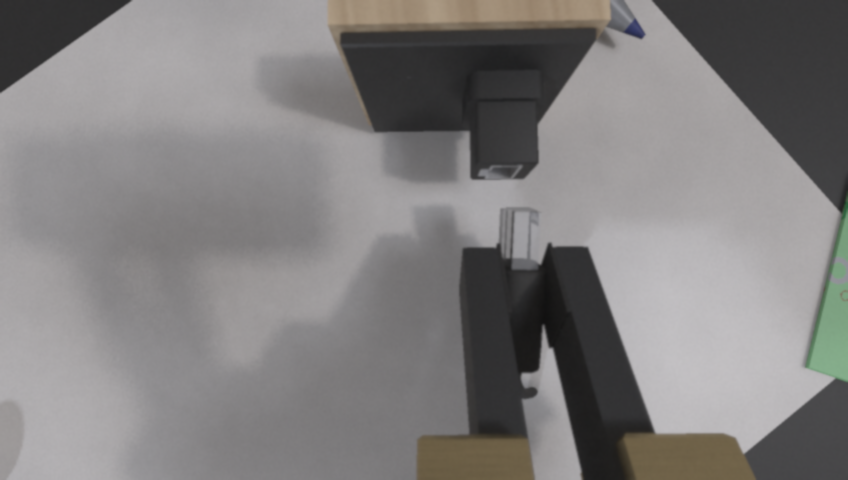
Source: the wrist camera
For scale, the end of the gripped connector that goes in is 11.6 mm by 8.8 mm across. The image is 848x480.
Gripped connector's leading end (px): (522,209)
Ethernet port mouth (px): (502,172)
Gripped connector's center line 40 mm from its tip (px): (515,350)
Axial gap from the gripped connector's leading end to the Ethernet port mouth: 10 mm
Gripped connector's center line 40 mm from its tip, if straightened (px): (527,365)
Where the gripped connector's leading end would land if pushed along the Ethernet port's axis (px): (521,171)
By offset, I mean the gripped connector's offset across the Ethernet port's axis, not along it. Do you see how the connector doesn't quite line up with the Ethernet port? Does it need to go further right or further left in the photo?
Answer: It needs to go further left.
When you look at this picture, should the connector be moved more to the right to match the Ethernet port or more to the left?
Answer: left
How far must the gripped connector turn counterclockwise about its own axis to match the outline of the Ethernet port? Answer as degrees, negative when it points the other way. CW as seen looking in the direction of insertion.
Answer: 1
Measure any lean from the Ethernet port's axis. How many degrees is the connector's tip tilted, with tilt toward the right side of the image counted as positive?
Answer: 4°
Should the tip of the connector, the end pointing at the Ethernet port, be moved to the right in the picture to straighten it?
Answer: No
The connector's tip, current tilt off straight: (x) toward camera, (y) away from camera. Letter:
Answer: x
